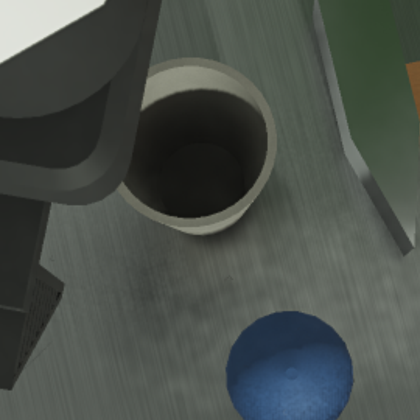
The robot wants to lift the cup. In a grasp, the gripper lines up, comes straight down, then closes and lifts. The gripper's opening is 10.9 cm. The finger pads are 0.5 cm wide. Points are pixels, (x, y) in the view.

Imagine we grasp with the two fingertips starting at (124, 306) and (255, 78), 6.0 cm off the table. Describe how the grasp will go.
It's held firmly, and lifts cleanly.
